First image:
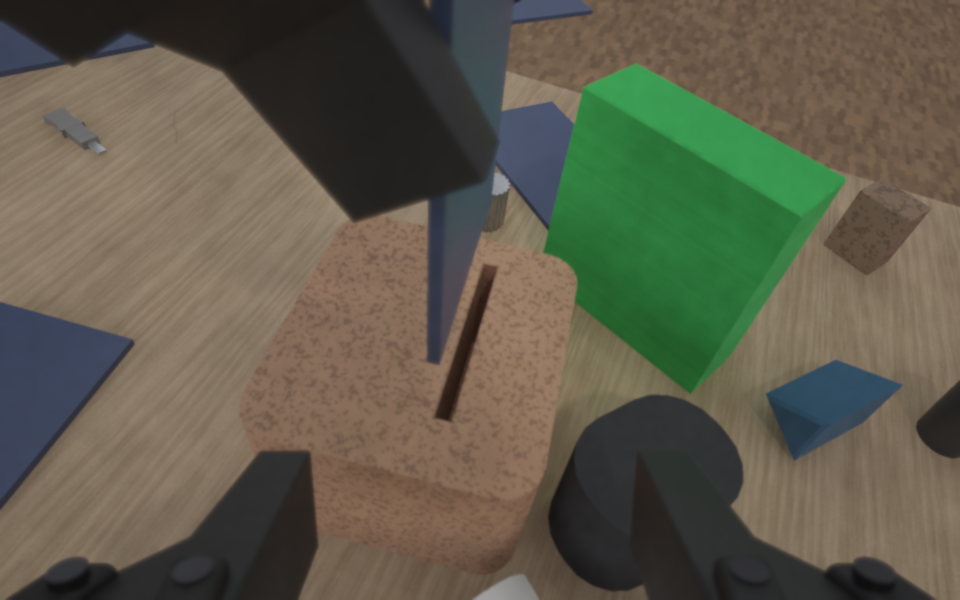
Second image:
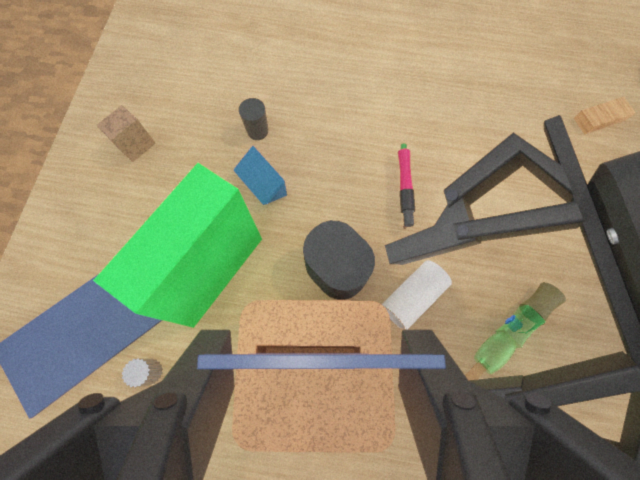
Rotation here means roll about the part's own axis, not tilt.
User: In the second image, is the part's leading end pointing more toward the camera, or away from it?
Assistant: away
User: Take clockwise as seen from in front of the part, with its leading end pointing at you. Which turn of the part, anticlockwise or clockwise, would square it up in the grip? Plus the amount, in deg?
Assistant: 0°
